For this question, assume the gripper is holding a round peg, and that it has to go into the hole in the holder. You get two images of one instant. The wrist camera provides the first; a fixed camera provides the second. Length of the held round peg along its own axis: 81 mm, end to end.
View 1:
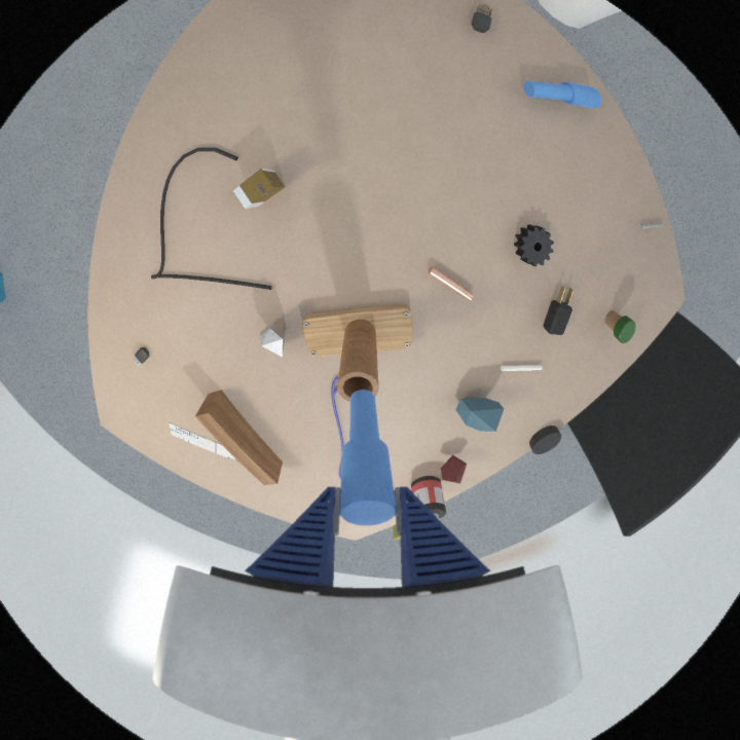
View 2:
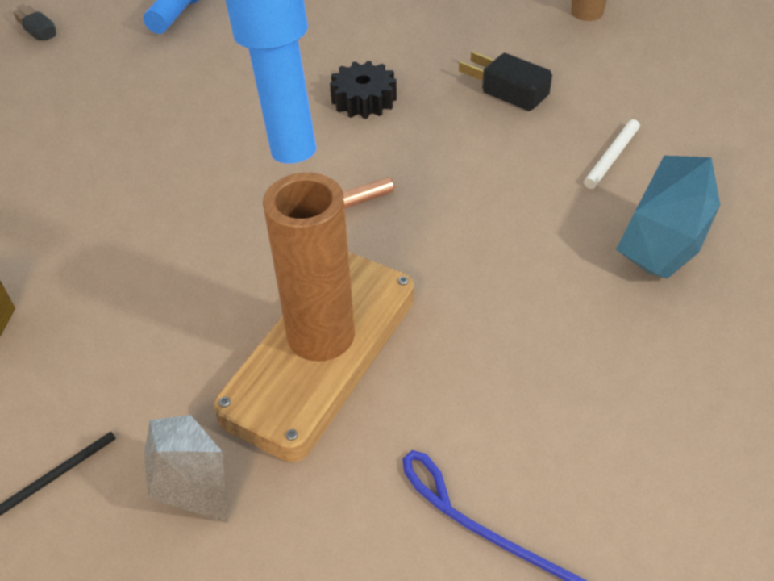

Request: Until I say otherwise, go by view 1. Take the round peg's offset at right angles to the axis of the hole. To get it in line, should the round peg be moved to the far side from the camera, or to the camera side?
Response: To the far side from the camera, 5.4 mm.
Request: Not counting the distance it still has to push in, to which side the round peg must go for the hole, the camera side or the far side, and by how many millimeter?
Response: To the far side, 5.4 mm.
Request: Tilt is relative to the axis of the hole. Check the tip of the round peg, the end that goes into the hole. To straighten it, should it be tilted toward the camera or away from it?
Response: Toward the camera
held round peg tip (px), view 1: (362, 400)
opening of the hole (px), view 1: (357, 388)
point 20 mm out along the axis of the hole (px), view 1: (356, 408)
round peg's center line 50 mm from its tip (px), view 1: (365, 460)
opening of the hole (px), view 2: (303, 198)
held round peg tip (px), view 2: (293, 150)
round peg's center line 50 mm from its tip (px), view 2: (267, 15)
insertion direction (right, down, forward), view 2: [0.03, 0.67, 0.75]
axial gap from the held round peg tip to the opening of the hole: 17.2 mm
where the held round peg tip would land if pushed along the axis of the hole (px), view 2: (298, 187)
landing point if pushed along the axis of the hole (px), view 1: (363, 382)
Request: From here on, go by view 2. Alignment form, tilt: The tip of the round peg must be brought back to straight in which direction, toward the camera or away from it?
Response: The tip must be brought back 6° away from the camera.
